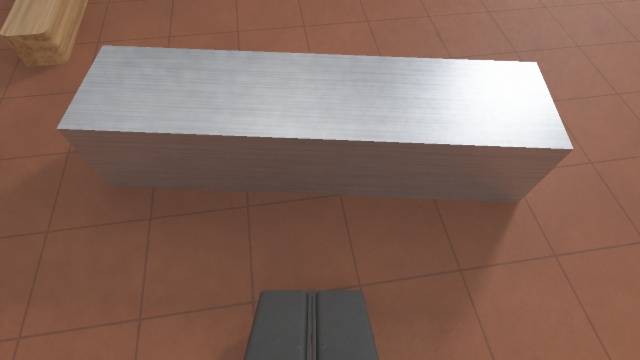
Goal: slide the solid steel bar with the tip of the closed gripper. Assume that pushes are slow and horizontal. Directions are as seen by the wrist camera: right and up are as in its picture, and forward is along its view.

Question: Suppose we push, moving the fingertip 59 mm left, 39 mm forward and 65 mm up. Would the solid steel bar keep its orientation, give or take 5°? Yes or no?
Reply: No
